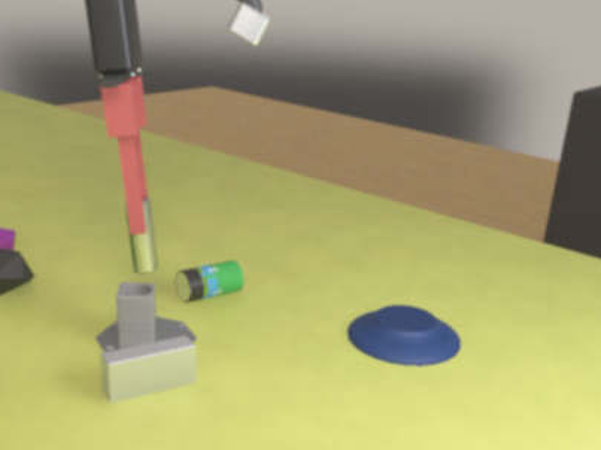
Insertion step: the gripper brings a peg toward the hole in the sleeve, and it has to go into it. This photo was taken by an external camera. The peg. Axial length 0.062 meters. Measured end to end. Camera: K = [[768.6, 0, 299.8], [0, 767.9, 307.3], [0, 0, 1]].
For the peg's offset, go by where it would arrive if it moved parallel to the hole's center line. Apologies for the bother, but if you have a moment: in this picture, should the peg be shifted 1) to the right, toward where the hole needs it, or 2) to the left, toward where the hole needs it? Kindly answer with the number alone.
2

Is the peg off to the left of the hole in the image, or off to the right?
It's off to the right.

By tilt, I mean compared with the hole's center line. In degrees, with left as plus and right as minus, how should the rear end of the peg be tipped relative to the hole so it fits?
-5°

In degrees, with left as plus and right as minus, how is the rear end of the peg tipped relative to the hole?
+5°

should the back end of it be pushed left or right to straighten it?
right

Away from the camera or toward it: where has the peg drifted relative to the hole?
Away from it

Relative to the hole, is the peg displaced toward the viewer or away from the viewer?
Away from the viewer

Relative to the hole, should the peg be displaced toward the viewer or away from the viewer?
Toward the viewer
